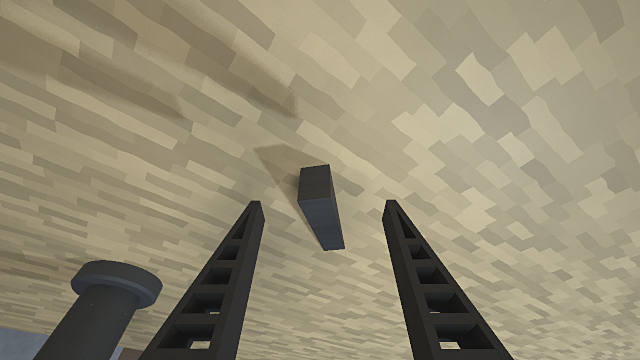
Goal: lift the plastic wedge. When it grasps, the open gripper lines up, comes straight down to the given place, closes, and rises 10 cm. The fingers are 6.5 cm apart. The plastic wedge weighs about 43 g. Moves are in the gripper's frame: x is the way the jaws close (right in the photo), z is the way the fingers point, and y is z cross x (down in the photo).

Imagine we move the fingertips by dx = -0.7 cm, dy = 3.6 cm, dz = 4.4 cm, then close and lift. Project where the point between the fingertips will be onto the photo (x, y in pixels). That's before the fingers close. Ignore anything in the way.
[313, 199]

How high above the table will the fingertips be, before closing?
1.5 cm

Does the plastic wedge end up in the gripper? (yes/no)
yes

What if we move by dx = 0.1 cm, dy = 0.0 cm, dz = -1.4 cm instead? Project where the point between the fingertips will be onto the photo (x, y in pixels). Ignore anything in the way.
[324, 231]

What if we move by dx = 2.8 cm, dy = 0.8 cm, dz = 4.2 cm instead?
[363, 172]

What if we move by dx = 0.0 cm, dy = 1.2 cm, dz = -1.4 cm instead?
[323, 245]

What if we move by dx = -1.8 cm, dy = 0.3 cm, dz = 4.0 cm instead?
[295, 168]

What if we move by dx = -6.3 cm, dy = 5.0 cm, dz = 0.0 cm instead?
[229, 260]

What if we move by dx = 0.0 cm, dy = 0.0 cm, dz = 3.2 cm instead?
[323, 172]
